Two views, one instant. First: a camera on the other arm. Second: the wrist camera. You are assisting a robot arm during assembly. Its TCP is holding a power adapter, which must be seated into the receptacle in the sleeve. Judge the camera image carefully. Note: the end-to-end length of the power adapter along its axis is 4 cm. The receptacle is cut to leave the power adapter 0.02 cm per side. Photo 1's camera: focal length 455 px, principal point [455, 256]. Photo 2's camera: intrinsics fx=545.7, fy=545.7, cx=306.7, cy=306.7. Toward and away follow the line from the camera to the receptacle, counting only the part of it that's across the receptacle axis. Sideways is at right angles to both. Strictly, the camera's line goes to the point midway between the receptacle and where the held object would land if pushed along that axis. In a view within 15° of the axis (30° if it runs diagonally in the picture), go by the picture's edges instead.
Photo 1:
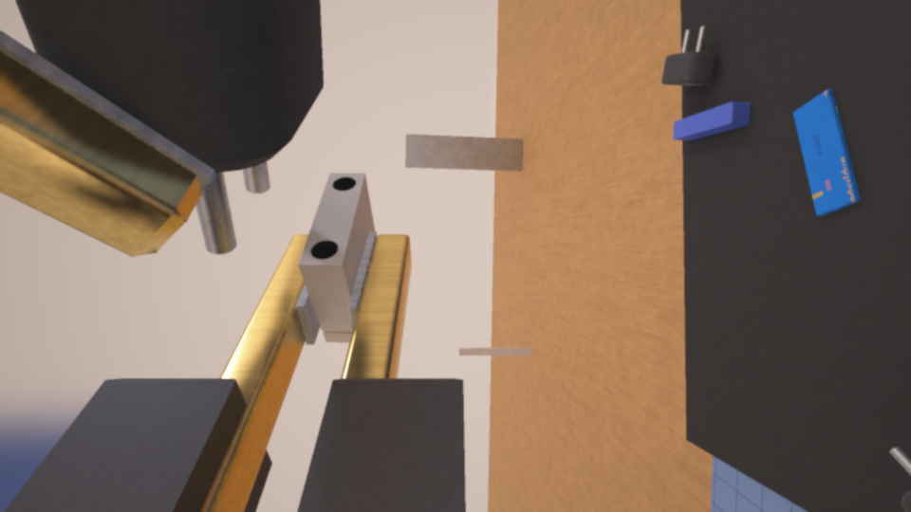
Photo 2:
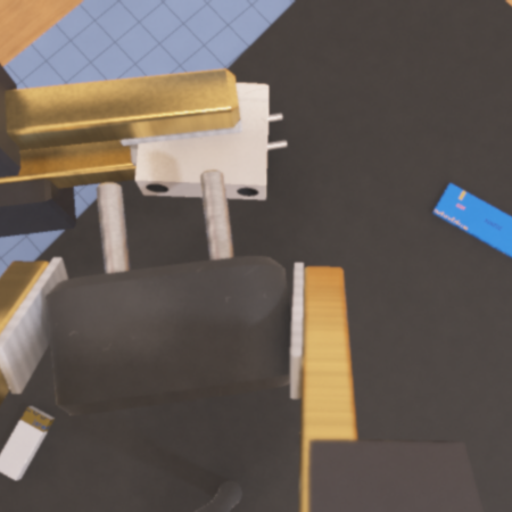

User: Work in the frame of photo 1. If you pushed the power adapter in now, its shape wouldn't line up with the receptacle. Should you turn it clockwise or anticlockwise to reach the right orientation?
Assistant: Turn it clockwise.

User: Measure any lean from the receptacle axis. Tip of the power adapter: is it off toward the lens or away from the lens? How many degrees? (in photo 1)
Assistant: Toward the lens, 5°

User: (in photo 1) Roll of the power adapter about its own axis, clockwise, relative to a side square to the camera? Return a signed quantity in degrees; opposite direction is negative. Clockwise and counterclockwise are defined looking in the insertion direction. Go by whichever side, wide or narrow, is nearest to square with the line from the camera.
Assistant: +22

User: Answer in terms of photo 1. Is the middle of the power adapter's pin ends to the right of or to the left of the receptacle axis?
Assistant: left

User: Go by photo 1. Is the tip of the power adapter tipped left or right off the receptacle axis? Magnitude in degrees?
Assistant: left, 11°

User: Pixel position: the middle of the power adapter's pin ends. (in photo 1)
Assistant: [242, 216]

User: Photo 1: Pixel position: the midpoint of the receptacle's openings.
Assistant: [335, 214]

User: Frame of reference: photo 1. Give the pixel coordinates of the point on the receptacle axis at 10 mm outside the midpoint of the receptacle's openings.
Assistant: [324, 169]

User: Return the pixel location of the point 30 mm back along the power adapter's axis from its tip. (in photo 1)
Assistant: [208, 26]

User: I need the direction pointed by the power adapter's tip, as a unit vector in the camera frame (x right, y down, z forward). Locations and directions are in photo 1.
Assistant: [-0.13, 0.80, 0.59]

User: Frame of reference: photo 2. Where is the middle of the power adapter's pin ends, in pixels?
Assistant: [160, 179]

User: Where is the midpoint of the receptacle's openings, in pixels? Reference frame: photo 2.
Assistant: [202, 190]

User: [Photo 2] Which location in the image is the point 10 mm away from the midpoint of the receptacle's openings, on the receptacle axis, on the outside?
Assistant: [200, 235]

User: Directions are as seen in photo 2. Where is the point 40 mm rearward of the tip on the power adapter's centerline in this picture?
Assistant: [185, 395]

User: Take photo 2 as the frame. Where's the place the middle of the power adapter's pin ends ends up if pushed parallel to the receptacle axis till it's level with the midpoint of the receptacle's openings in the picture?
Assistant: [161, 157]

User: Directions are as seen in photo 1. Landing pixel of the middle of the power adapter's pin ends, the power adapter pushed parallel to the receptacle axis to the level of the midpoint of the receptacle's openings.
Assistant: [250, 234]

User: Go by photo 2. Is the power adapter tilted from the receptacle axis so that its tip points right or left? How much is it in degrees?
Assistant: left, 10°

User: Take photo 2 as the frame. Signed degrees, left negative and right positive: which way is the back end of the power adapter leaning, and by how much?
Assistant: +10°

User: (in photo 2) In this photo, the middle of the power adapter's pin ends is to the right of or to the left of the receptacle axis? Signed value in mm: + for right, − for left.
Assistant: -8

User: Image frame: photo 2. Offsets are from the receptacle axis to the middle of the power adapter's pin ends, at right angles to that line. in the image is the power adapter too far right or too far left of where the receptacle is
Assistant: too far left
